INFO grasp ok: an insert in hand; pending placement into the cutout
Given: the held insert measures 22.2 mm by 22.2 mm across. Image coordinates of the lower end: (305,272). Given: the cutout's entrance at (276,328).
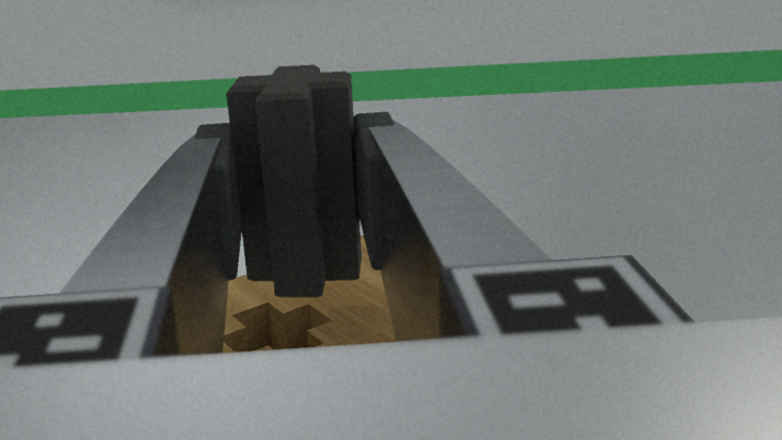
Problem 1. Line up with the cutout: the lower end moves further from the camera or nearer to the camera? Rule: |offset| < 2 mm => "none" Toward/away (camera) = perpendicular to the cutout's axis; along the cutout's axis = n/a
further
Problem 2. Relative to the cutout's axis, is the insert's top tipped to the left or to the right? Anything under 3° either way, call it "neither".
neither
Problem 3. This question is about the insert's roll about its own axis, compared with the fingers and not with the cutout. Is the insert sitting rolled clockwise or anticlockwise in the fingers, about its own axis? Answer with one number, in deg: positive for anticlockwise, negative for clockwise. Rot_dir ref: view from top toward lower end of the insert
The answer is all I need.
-9
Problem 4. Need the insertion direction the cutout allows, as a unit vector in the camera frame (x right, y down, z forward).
[0.08, 0.94, 0.32]
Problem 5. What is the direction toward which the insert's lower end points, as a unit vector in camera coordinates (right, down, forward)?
[0.08, 0.93, 0.35]
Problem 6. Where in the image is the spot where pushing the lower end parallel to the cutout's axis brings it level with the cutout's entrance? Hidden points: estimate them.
(310,332)
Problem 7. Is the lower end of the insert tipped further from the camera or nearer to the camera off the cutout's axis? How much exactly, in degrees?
further, 1°
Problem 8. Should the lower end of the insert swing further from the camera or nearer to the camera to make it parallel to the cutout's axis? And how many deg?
nearer, 1°
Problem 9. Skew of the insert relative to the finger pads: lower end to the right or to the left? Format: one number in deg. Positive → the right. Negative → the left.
1
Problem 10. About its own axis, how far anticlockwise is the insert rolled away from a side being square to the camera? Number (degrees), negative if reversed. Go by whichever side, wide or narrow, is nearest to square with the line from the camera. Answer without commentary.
-9
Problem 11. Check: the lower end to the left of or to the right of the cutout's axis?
right
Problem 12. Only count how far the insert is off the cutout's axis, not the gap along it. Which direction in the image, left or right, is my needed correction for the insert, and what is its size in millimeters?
Left, 7.1 mm
